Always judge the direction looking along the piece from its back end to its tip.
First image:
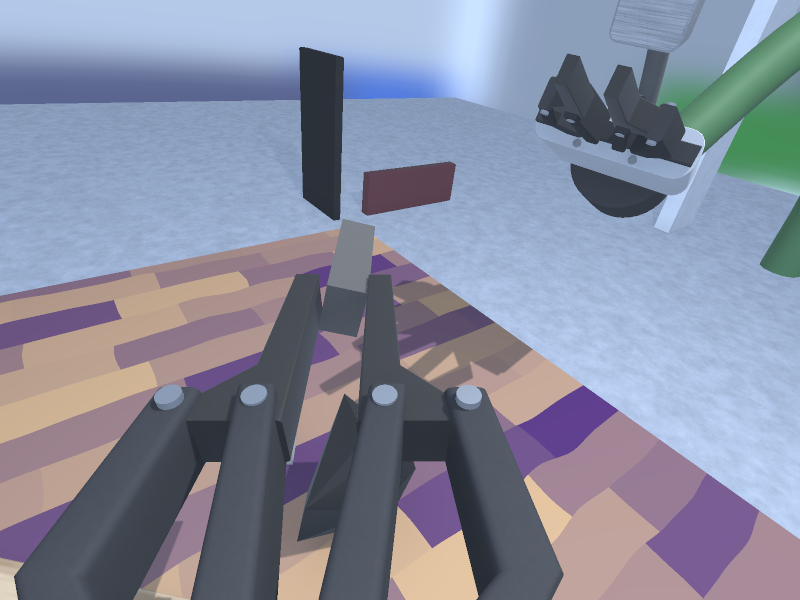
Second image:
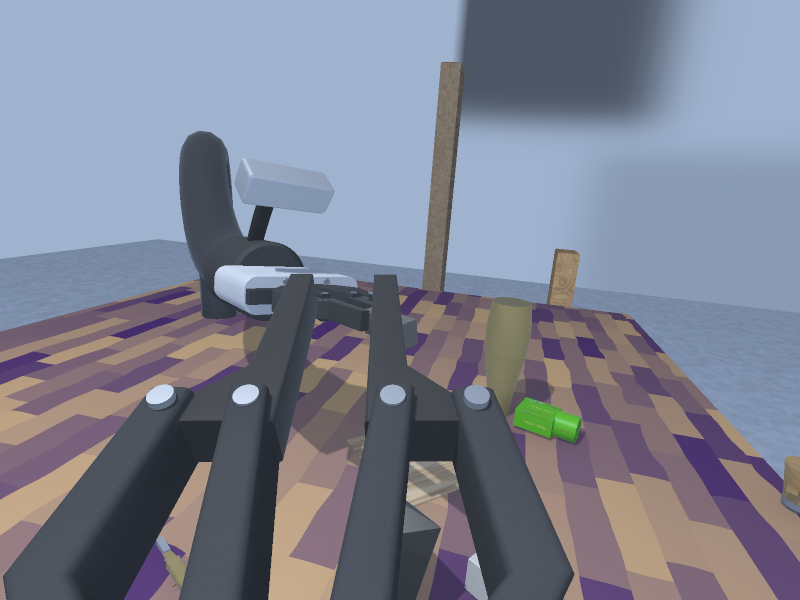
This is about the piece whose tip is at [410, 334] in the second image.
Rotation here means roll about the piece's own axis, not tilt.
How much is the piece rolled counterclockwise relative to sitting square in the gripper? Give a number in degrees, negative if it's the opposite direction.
-14

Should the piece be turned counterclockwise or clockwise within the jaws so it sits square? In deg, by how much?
14° counterclockwise
